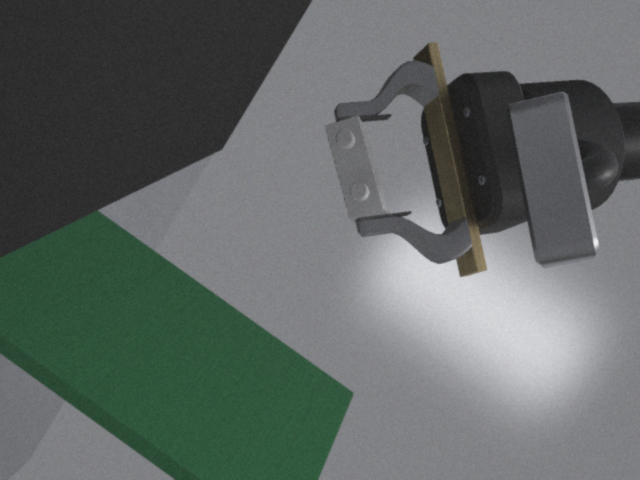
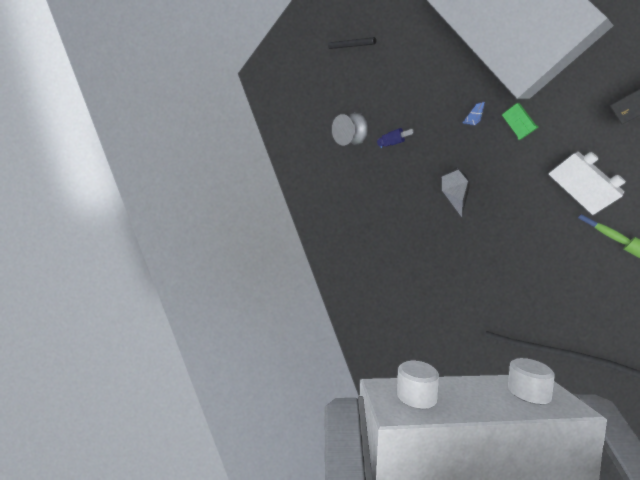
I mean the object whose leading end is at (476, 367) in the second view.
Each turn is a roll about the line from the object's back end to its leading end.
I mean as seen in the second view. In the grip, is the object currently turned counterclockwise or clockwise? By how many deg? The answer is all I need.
4 degrees counterclockwise
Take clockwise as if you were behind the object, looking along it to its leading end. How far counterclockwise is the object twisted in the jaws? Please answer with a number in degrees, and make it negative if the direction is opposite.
-4
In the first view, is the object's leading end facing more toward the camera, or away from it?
Toward
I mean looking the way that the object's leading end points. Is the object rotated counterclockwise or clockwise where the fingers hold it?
Clockwise
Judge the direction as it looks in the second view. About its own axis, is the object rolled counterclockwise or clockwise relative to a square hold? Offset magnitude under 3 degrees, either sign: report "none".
Counterclockwise
